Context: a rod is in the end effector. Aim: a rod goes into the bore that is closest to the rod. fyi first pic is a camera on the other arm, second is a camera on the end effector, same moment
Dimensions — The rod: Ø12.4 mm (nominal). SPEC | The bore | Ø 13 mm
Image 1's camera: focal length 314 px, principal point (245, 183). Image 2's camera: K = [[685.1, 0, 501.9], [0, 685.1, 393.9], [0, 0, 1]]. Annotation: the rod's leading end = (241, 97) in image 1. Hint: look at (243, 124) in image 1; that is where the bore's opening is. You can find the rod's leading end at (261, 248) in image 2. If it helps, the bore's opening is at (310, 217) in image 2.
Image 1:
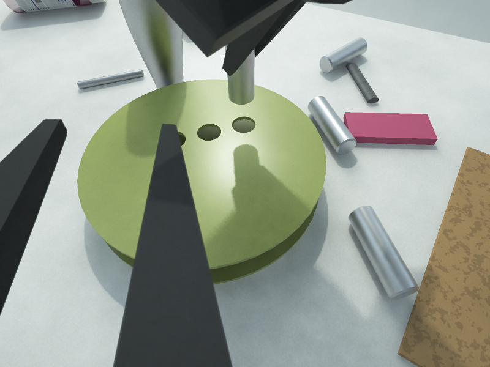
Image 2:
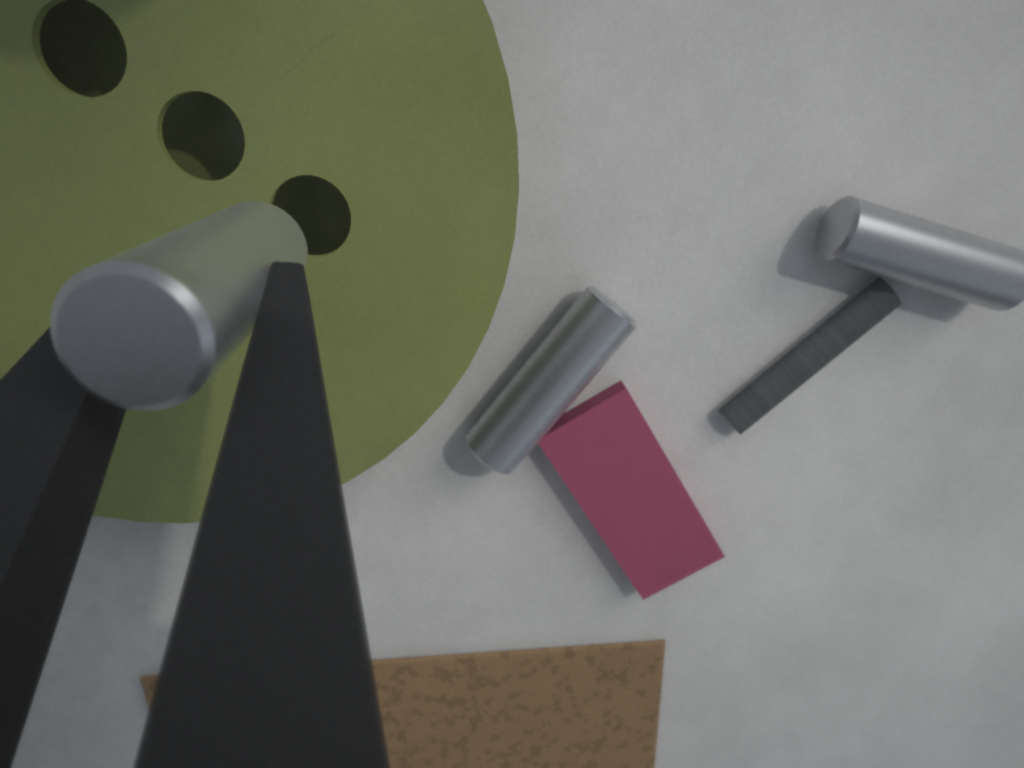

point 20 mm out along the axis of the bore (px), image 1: (242, 94)
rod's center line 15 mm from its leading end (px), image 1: (240, 70)
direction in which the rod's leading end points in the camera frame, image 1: [0.02, 0.60, 0.80]
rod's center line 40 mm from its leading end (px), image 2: (133, 339)
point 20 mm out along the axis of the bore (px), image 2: (282, 238)
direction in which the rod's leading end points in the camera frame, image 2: [-0.07, -0.38, 0.92]
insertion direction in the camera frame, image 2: [-0.07, -0.38, 0.92]
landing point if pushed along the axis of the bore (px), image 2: (293, 225)
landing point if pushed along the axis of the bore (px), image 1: (242, 128)
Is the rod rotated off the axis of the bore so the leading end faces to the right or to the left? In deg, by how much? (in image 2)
0.0 degrees
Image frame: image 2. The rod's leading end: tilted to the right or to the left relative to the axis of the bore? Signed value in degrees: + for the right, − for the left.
0.0
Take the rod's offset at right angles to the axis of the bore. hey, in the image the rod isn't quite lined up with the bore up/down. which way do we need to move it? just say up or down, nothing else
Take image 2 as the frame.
up
